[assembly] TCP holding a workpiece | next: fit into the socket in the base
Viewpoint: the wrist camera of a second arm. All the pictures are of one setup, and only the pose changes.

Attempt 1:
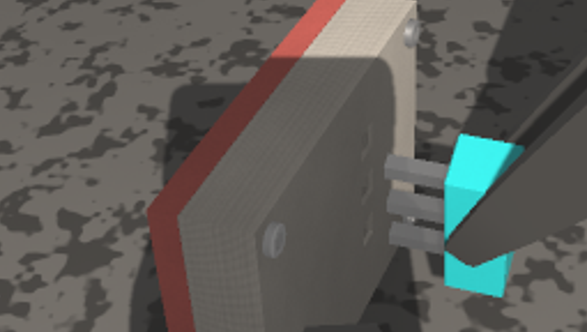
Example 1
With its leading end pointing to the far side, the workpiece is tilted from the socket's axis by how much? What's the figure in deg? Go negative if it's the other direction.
-5
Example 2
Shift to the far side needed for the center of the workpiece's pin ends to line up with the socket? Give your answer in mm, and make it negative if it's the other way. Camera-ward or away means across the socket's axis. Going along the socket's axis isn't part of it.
7
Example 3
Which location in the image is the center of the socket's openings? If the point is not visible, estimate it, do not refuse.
(367, 186)
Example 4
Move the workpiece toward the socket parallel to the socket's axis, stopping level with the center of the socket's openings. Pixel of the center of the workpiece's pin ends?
(356, 193)

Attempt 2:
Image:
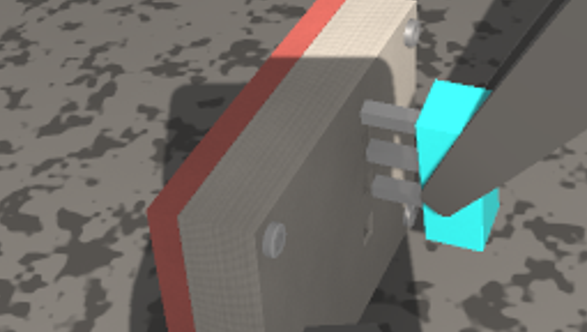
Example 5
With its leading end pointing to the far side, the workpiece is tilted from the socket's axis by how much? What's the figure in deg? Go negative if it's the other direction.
0
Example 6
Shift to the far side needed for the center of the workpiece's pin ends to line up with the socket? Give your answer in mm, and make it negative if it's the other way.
6
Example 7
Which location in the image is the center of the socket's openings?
(367, 186)
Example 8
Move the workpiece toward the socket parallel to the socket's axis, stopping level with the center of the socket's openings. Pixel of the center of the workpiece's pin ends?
(366, 149)

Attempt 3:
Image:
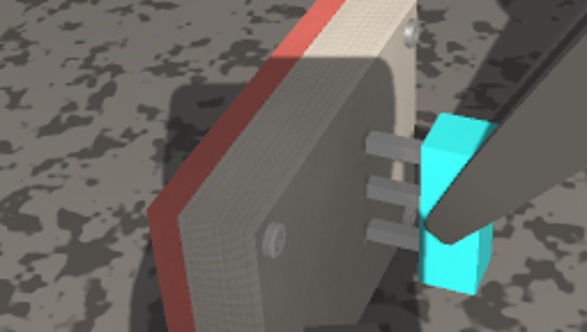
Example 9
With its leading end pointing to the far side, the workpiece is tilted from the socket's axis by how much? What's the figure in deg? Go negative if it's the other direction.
0
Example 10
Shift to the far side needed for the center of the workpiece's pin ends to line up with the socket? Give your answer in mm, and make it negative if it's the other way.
0
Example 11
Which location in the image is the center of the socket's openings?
(367, 186)
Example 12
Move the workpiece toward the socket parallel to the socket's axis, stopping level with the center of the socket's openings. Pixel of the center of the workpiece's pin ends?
(367, 186)
